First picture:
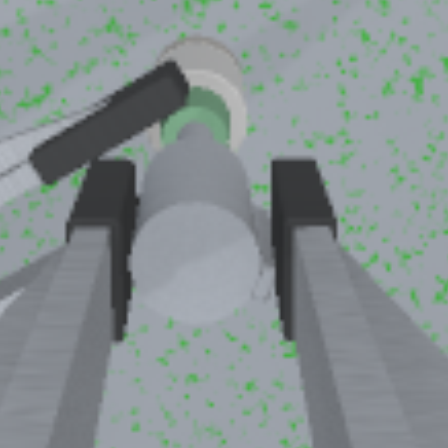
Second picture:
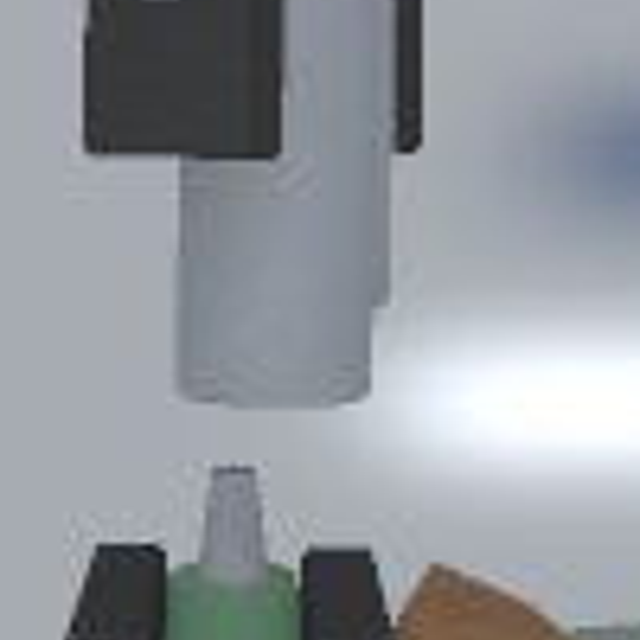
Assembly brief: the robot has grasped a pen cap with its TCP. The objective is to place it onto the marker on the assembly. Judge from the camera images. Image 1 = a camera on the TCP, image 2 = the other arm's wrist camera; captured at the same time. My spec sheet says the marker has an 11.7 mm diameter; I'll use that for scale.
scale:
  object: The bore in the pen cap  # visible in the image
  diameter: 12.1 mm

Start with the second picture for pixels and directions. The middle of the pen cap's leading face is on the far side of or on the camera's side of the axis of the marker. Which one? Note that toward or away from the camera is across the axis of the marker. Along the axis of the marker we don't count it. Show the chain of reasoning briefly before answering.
The second picture: leading end at [273, 393], marker at [233, 469]
The first picture: leading end at [195, 188], marker at [194, 153]
Let g be the gap along the axis, d the offset away from the second picture's camera, and s the offset to the right in the second picture
s ≈ 3.1 mm
In the second picture it looks 6.0 mm out along the axis: 0.98 g + 0.19 d = 6.0
In the first picture it looks 0.3 mm across the axis (right is positive): 0.84 d + 0.55 s = 0.3
Solving: g = 6.4 mm, d = -1.7 mm
Final answer: Camera's side
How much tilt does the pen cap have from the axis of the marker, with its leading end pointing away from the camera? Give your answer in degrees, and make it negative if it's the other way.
0
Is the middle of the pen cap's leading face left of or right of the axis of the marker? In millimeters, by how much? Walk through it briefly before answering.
Leading end at [273, 393], marker at [233, 469]
Gap along the axis ≈ 6.5 mm
Pushed straight on, it lands at [272, 474]
Its miss has a component of 38.7 px right
Scale that way ≈ 12.65 px/mm
Offset = 38.7 / 12.65 = 3.1 mm
Final answer: 3.1 mm right
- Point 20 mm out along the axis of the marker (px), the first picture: [193, 190]
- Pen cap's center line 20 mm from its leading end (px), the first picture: [195, 230]
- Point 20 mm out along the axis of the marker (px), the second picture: [236, 218]
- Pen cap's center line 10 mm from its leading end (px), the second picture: [275, 265]
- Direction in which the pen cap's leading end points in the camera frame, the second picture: [-0.02, 1.00, 0.05]
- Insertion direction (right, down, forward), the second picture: [-0.02, 1.00, 0.05]
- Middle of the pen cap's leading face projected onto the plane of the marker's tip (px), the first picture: [195, 176]
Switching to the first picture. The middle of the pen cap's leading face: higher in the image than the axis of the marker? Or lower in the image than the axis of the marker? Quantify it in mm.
3.5 mm lower
